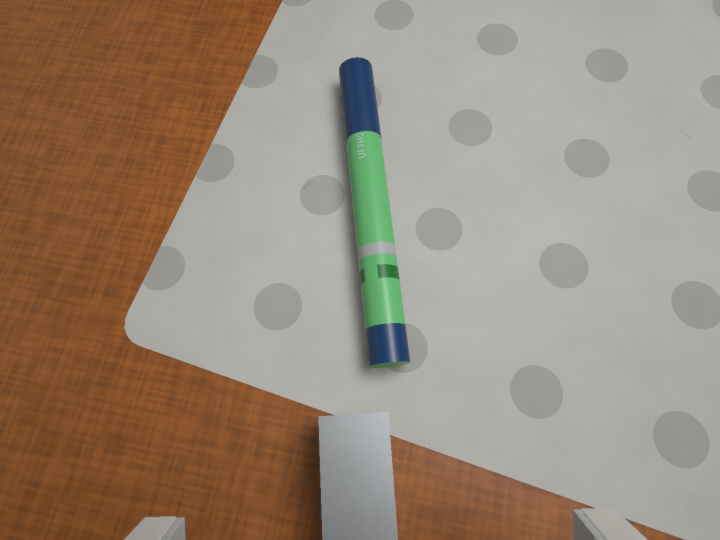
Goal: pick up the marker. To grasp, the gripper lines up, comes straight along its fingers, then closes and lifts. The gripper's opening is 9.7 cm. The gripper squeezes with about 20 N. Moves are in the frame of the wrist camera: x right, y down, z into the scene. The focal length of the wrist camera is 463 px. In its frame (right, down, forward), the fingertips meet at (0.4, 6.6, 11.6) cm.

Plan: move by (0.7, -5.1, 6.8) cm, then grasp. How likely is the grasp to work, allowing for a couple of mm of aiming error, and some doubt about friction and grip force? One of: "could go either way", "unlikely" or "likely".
likely

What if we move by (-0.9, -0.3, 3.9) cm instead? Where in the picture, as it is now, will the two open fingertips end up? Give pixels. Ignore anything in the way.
(201, 458) and (490, 452)
